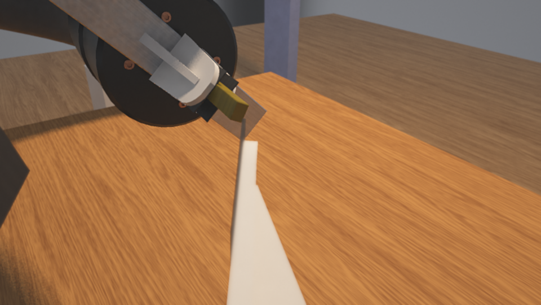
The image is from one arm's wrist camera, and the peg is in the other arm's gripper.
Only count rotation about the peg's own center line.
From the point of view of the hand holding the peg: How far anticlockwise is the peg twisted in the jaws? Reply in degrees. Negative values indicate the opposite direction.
-18
